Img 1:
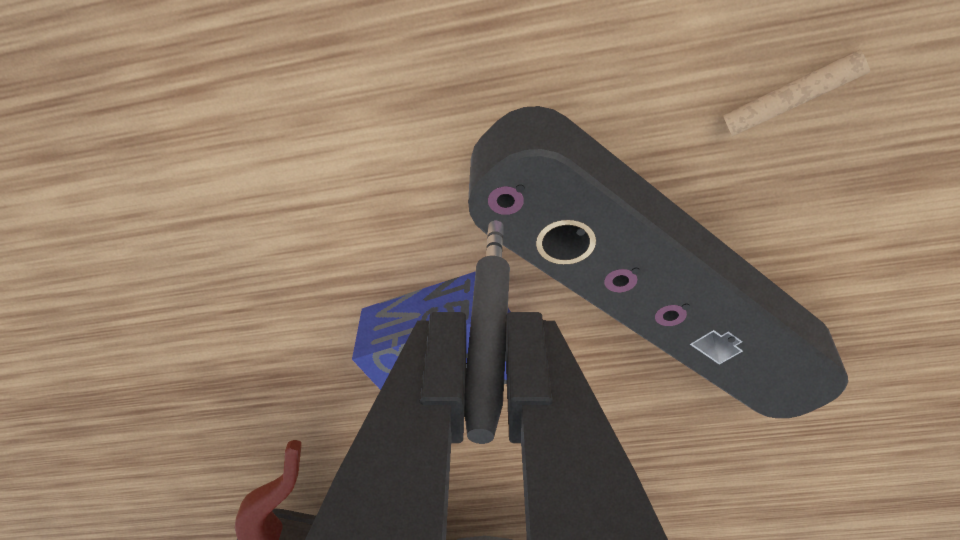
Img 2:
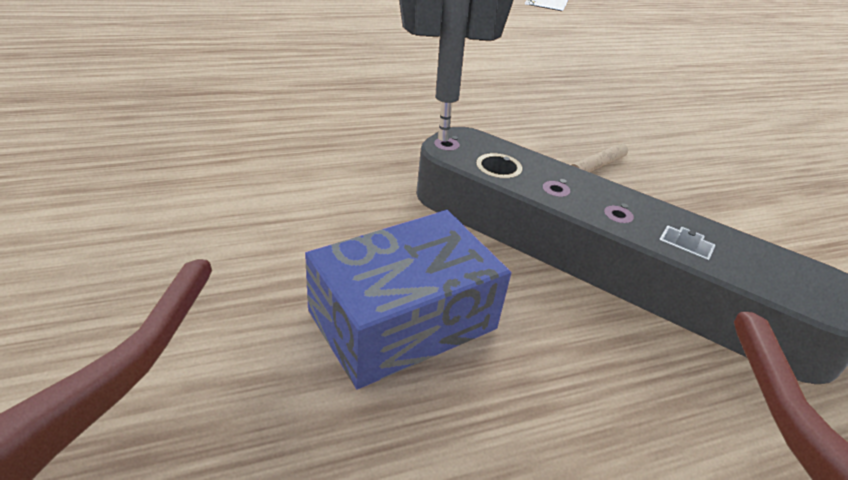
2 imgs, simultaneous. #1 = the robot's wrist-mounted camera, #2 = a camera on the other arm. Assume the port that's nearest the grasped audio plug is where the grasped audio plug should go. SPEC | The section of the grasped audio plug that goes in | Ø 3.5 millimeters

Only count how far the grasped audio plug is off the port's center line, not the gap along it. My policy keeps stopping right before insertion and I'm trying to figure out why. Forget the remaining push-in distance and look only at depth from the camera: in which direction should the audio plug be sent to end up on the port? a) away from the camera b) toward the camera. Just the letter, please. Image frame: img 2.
a
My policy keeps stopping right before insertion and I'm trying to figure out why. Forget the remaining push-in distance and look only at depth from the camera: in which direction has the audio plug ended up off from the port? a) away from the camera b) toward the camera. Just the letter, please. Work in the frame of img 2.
b
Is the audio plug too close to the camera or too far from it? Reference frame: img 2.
Too close
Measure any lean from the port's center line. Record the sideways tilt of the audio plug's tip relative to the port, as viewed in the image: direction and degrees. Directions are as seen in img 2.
Right, 2°
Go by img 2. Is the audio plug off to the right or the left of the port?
It's off to the left.
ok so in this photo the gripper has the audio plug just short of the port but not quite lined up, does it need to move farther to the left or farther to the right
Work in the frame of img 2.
farther to the right
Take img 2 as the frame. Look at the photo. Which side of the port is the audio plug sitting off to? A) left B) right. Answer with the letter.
A
